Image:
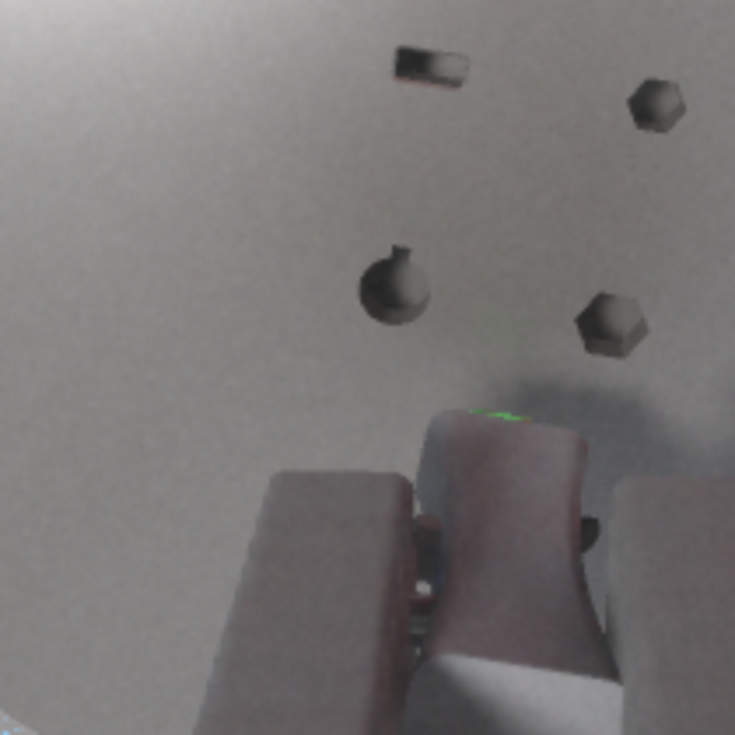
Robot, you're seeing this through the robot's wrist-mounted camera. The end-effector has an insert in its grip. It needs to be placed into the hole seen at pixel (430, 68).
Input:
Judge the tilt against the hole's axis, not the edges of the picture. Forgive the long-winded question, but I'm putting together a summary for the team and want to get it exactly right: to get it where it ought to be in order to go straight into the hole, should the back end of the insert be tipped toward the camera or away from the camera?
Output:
Toward
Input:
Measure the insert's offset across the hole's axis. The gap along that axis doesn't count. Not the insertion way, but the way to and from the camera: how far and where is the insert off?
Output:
24.9 mm too far from the camera
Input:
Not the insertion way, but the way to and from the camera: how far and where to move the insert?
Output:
24.9 mm closer to the camera
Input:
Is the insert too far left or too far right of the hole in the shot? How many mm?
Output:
Right, 6.6 mm
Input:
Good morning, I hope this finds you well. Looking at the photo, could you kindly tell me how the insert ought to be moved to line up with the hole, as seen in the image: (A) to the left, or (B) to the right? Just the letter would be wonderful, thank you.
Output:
A
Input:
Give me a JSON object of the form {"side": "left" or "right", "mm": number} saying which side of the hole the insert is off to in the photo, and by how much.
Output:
{"side": "right", "mm": 6.6}
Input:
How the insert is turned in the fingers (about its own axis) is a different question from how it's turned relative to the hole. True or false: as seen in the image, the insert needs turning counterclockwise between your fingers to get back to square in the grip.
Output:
True
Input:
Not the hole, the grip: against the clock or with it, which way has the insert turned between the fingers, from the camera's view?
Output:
with
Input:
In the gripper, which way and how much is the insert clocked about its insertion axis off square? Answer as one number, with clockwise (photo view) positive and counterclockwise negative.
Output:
12°
